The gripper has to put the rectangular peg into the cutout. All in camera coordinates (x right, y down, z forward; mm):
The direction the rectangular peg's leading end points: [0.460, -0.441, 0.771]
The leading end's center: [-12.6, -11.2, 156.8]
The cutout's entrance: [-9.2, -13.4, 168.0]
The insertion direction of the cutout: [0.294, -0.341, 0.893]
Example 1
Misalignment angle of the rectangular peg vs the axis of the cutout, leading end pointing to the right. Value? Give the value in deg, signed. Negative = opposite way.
10

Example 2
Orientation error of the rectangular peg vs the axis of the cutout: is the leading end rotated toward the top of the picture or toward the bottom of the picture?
Up

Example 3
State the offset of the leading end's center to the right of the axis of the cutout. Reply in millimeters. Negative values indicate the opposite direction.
0.1

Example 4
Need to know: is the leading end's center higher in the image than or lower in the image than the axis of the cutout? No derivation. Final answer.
Higher
